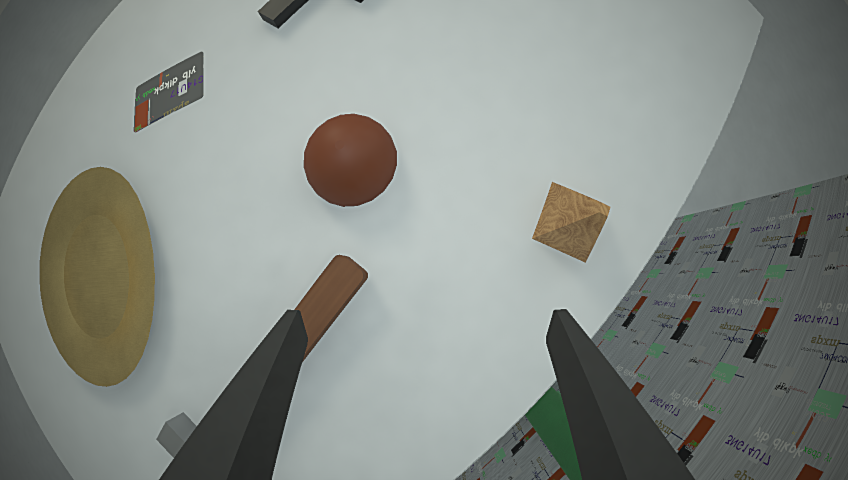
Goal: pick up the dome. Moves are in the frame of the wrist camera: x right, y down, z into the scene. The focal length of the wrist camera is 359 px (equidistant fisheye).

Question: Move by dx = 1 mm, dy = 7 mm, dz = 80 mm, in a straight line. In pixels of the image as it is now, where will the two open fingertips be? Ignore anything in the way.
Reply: [349, 304] and [504, 304]

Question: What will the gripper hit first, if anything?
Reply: Nothing

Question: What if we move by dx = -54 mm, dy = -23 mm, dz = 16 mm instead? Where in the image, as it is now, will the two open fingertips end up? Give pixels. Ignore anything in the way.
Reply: [206, 257] and [405, 259]

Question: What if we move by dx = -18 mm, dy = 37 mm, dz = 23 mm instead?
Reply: [289, 386] and [488, 392]

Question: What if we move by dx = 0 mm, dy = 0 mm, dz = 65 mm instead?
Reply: [342, 297] and [509, 296]

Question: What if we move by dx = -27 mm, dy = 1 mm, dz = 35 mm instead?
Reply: [275, 306] and [467, 310]

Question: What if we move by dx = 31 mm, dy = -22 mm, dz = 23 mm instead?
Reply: [390, 261] and [595, 259]

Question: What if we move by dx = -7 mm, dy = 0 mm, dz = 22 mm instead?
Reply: [305, 312] and [517, 313]

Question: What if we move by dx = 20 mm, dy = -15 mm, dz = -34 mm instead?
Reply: [332, 303] and [648, 295]

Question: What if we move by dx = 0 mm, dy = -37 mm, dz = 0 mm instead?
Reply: [301, 224] and [551, 224]
